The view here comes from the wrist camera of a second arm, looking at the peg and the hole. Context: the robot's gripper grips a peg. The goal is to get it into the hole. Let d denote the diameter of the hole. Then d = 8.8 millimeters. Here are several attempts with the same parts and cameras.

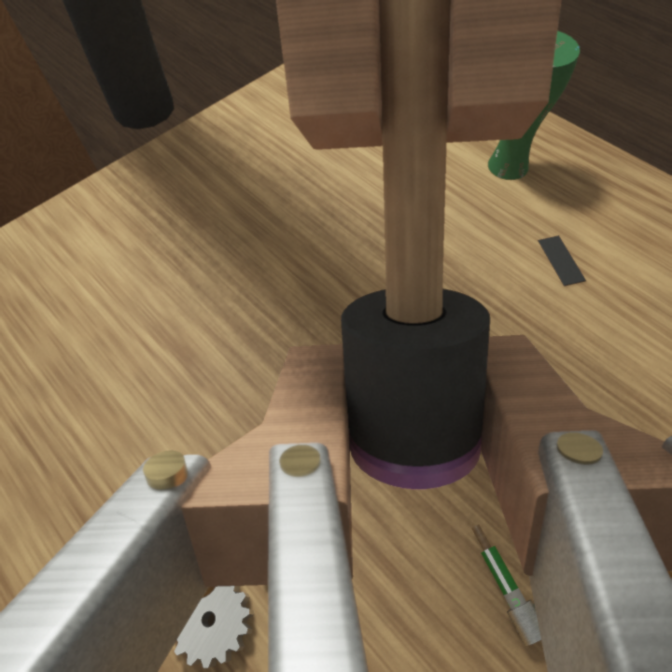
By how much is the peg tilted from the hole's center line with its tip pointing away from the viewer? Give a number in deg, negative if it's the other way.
0
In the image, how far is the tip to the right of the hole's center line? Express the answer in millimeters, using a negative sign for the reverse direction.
0.0
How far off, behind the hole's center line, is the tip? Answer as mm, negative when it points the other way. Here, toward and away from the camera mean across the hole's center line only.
0.0
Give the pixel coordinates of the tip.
[414, 311]
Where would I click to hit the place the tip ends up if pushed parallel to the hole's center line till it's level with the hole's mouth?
[414, 312]

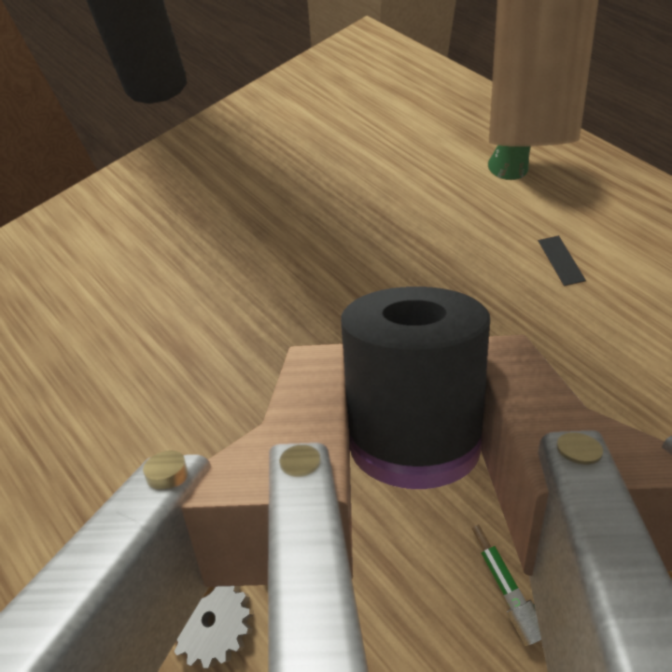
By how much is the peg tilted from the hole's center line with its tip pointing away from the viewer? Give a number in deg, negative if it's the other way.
0
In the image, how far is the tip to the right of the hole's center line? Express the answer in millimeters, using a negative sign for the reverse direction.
11.7
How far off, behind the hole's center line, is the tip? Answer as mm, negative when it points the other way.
-14.1
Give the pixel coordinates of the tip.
[532, 140]
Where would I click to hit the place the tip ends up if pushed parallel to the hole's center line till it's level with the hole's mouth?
[510, 368]
